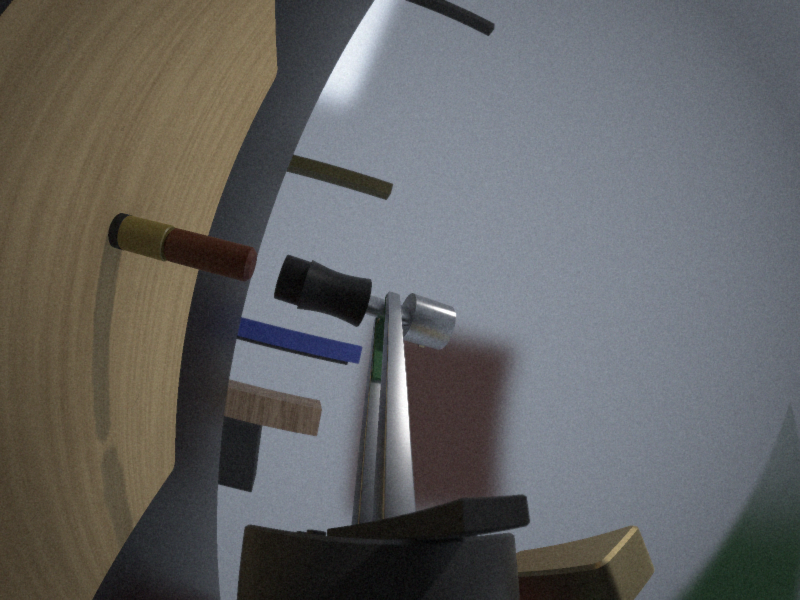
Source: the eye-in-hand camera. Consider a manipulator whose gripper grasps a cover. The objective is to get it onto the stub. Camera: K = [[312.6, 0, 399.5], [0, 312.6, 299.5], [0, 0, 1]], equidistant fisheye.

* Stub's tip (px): (253, 265)
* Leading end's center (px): (280, 276)
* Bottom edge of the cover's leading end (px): (274, 298)
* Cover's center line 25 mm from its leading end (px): (332, 292)
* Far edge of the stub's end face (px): (255, 266)
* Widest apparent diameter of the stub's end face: 27 px
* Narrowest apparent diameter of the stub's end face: 5 px
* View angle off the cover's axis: 84.5 deg
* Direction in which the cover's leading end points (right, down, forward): [-0.91, -0.30, -0.29]
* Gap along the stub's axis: 13.5 mm
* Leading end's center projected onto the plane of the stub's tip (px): (253, 269)
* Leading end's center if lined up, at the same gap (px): (281, 272)
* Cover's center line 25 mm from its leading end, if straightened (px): (333, 289)
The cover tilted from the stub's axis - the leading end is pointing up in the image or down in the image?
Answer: Up
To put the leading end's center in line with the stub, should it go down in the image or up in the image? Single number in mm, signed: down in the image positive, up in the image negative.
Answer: -1.5
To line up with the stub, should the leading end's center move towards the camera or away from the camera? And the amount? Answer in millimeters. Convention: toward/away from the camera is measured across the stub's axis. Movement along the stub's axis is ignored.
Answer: Unclear from this view: somewhere between 8.0 mm towards and 3.0 mm away. I'd look again from closer, or from another side.
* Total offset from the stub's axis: 2.4 mm
